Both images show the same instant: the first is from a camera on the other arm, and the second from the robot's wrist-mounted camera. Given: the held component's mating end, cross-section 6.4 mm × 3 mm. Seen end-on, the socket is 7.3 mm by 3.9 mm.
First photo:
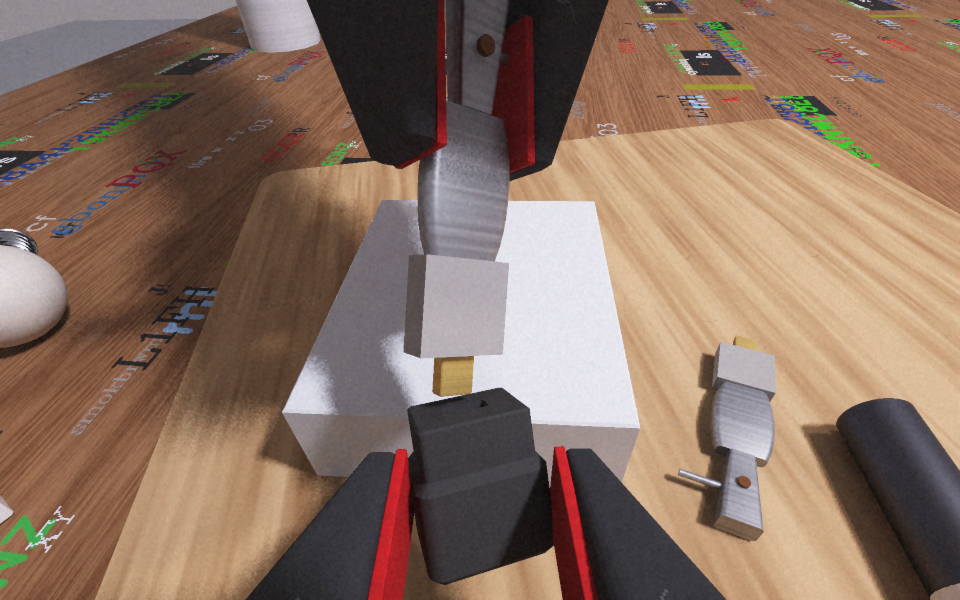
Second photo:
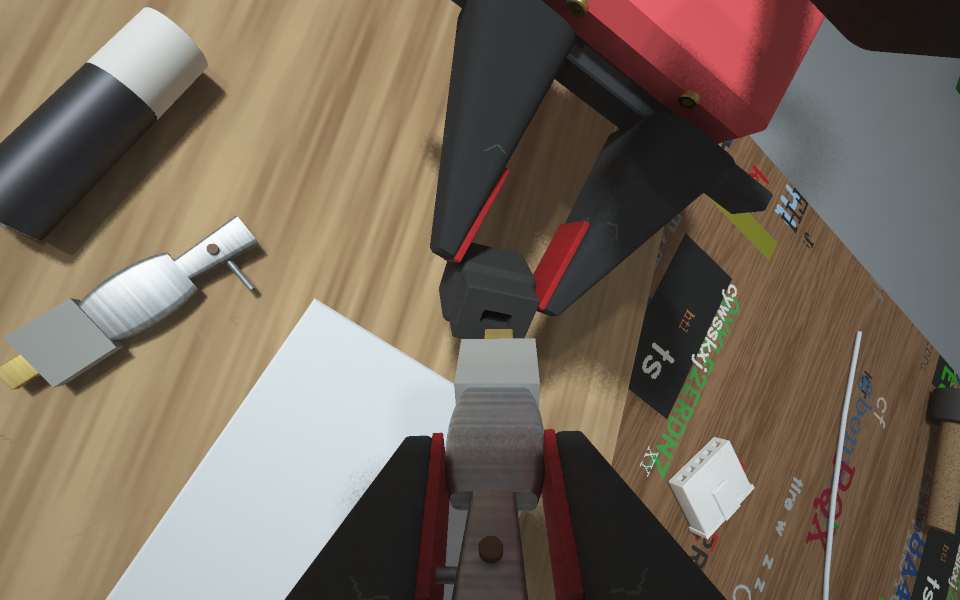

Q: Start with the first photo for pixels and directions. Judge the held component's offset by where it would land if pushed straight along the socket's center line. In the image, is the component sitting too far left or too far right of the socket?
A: Left
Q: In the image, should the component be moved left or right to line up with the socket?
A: Right
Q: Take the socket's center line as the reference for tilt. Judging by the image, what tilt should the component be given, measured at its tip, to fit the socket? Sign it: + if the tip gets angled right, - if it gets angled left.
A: 12°
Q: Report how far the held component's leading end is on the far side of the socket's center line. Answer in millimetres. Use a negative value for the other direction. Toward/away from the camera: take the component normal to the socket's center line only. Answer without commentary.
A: 2.4
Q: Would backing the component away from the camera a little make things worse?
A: Yes
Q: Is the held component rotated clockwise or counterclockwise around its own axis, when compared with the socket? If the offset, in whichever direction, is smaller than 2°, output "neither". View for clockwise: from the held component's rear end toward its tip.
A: counterclockwise
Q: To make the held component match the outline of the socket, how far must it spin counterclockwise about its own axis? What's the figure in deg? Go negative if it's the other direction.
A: -20
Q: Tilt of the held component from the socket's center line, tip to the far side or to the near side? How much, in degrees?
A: 2° to the near side
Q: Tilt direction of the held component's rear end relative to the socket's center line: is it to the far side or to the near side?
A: far side
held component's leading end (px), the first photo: (452, 393)
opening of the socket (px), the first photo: (465, 407)
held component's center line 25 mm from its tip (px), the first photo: (461, 245)
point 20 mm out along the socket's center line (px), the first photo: (447, 287)
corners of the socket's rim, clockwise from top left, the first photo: (441, 408), (483, 399), (489, 405), (445, 415)
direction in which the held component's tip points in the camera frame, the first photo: [-0.07, 1.00, 0.04]
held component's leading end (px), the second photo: (499, 334)
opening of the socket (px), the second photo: (495, 319)
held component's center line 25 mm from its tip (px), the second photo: (496, 403)
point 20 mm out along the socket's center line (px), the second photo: (513, 373)
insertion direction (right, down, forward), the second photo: [-0.15, -0.51, 0.85]
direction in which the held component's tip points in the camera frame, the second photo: [0.05, -0.46, 0.88]
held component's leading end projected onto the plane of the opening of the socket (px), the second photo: (497, 329)
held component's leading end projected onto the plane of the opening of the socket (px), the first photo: (453, 404)
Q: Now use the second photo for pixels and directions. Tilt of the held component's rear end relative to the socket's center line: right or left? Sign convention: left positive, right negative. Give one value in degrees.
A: 10
